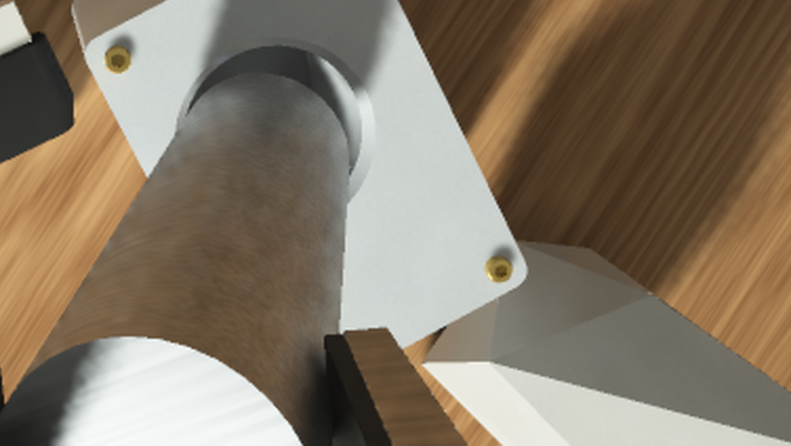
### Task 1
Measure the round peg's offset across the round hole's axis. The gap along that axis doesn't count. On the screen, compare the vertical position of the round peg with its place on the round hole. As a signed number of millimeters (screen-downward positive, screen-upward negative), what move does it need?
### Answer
-1 mm

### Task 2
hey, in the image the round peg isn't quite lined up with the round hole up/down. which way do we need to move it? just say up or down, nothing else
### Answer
up

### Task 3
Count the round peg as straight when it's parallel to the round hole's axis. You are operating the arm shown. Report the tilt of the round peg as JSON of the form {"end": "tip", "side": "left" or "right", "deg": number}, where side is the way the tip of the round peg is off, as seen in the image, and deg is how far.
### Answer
{"end": "tip", "side": "right", "deg": 19}

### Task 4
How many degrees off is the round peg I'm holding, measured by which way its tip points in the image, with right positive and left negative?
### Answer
19°

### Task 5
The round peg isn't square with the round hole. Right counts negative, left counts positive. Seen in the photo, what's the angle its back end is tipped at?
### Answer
19°

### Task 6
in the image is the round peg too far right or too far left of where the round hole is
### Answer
too far left

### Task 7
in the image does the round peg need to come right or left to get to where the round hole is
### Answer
right

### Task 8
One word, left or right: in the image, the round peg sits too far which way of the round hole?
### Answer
left
